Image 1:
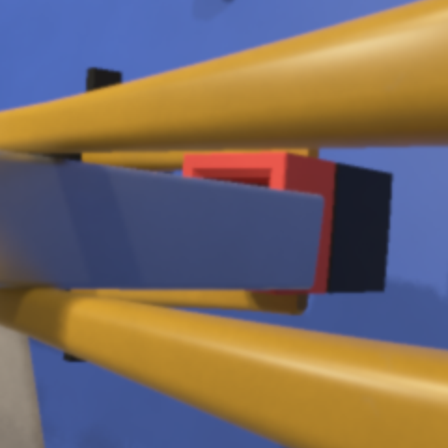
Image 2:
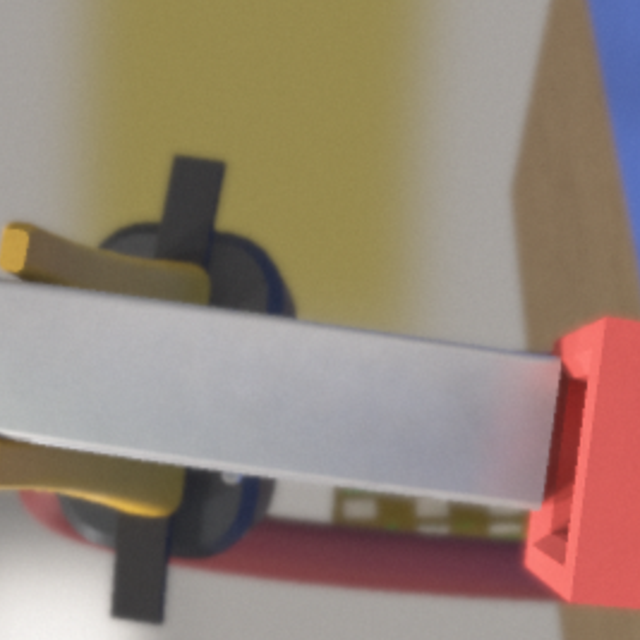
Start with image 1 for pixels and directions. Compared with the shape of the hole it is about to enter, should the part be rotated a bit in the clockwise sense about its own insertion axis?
No
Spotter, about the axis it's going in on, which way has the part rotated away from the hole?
Clockwise
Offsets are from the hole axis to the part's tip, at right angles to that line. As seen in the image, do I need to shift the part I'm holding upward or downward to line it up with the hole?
upward
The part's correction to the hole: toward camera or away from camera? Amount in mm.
Away from camera, 16.1 mm.
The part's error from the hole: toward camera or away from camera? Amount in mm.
Toward camera, 16.1 mm.
